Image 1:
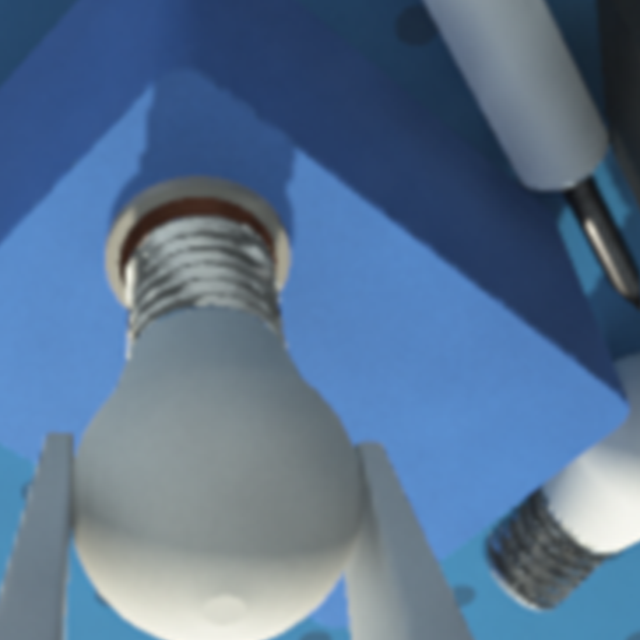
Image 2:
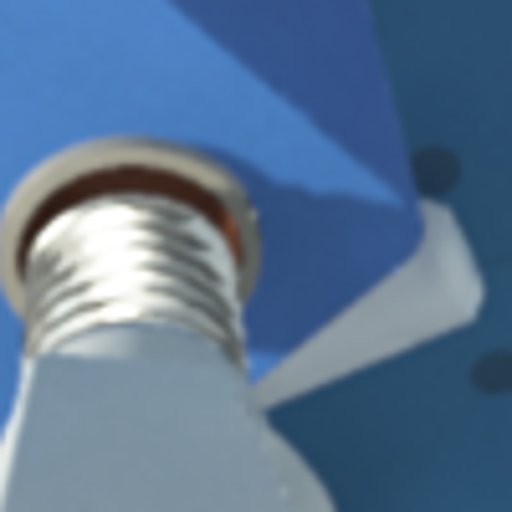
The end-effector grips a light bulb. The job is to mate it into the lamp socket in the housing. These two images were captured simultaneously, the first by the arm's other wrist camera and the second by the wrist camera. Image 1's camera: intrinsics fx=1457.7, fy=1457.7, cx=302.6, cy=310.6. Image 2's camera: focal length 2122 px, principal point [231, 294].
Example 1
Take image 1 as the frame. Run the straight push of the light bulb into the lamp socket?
Yes. It's lined up and straight, so slide it straight in.
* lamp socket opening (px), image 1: [198, 262]
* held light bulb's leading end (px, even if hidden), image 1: [201, 273]
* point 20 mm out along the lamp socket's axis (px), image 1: [204, 377]
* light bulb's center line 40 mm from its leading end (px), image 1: [219, 538]
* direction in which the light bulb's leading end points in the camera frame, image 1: [-0.09, -0.62, 0.78]
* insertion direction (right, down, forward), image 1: [-0.09, -0.61, 0.79]
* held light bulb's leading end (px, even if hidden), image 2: [130, 277]
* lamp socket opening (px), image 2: [129, 259]
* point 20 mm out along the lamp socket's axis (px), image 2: [140, 423]
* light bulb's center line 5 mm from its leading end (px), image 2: [132, 317]
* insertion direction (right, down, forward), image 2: [-0.08, -0.60, 0.80]
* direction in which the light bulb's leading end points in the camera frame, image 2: [-0.06, -0.61, 0.79]
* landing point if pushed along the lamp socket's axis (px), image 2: [129, 262]
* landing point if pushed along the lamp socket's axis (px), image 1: [201, 262]
